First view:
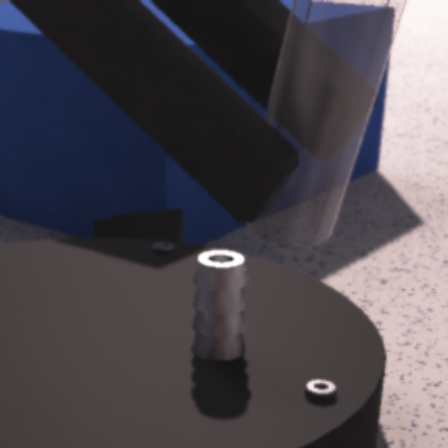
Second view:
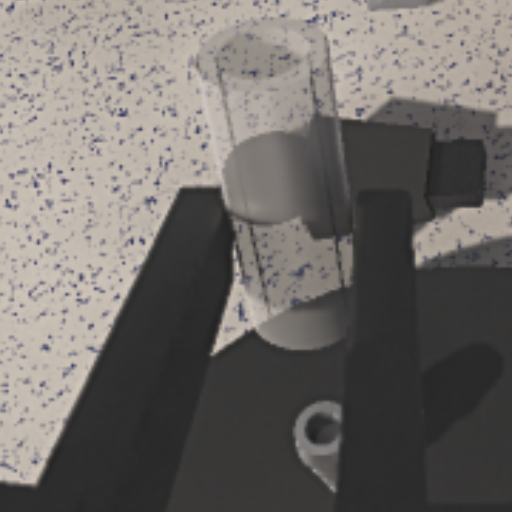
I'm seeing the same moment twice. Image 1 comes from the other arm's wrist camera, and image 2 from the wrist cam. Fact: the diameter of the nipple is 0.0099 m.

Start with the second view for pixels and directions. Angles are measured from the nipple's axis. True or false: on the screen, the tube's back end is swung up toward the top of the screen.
True
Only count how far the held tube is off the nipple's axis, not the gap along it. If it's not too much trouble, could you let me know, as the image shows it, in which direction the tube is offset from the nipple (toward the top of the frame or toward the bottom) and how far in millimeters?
Toward the top of the frame, 13.2 mm
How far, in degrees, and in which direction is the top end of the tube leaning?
8° to the right
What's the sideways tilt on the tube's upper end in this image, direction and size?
Right, 8°
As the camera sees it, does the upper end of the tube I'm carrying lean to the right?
Yes
